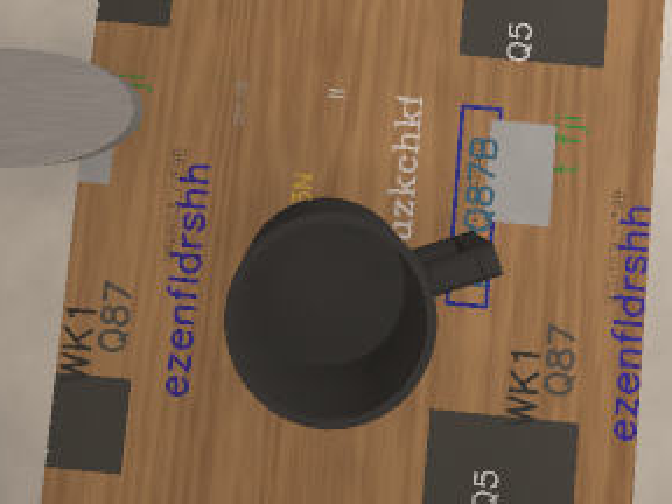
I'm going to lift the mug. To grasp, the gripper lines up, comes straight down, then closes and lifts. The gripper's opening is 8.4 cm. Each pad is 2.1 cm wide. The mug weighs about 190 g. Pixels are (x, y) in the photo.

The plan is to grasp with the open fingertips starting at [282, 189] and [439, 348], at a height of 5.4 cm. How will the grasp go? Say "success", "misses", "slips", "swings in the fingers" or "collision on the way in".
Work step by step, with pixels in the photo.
Way in: clear.
The fingers overlap it by 2.7 cm from their tips.
Width at the pads: 7.1 cm
Once gripped, the pads press on it about 10° from head-on.
Weight: about 190 g
Center of mass: [342, 292], 1.4 cm horizontally from the middle of where it's gripped
The pads can hold that.
Answer: success
